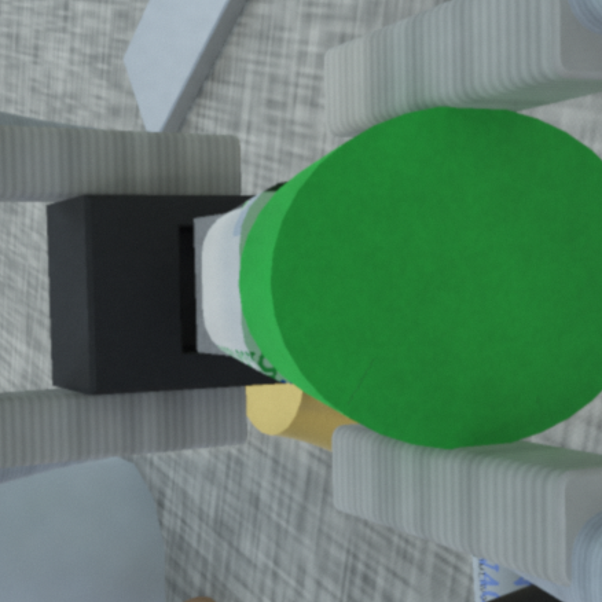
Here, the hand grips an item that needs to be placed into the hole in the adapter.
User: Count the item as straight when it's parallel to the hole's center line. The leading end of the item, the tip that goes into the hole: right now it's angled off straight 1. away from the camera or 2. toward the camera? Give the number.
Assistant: 2
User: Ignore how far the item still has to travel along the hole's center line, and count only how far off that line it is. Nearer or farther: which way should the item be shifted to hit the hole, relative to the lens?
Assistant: Farther
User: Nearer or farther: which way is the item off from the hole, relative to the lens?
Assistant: Nearer
